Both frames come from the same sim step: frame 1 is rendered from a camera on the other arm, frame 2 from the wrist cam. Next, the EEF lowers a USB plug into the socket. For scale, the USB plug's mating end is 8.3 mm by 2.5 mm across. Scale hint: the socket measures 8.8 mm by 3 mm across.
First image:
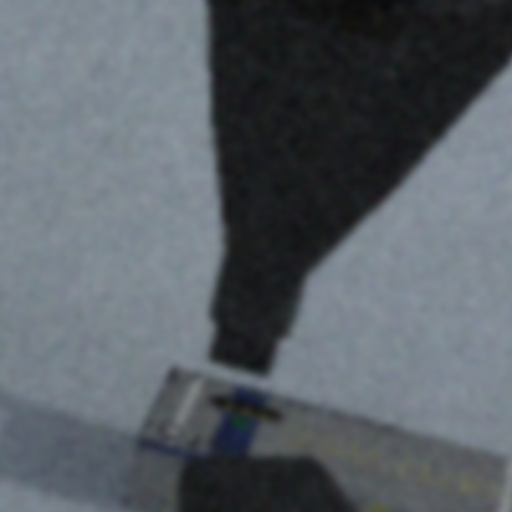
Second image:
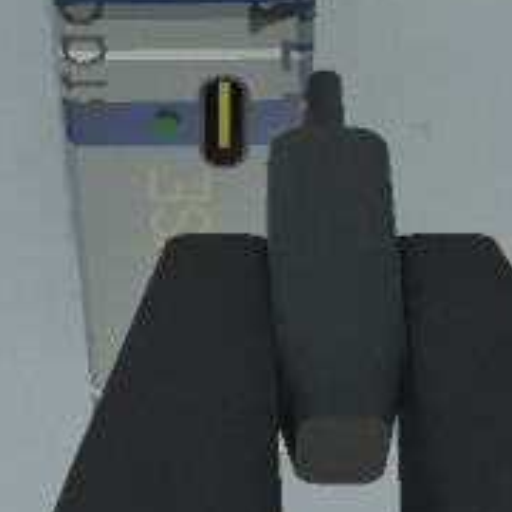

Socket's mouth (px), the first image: [245, 408]
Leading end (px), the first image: [238, 367]
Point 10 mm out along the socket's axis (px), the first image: [262, 339]
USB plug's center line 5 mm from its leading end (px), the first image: [247, 333]
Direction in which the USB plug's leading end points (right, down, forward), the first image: [-0.12, 0.84, 0.53]
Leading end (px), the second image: [322, 108]
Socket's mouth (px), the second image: [224, 123]
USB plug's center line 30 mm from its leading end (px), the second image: [340, 442]
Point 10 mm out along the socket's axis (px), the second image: [225, 218]
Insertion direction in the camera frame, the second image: [0.00, -0.71, 0.70]
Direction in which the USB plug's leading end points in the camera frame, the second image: [0.01, -0.72, 0.69]
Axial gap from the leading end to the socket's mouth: 1 mm
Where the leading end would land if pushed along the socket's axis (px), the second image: [321, 95]
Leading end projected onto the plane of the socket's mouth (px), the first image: [236, 377]
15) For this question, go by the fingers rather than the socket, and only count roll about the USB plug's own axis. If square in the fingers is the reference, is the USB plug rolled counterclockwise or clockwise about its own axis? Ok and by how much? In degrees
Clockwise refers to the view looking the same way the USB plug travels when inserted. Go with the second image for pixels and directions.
0°
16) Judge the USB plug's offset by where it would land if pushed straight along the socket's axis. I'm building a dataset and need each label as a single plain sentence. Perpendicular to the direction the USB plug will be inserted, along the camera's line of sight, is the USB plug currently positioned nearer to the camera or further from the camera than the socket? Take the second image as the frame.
It is positioned nearer to the camera.
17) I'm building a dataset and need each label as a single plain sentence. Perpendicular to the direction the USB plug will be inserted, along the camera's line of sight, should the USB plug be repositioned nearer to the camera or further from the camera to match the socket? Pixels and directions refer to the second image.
It should be repositioned further from the camera.
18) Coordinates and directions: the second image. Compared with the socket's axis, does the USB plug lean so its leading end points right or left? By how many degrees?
Right, 1°
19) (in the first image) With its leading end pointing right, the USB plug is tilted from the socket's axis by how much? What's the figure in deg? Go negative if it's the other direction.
-1
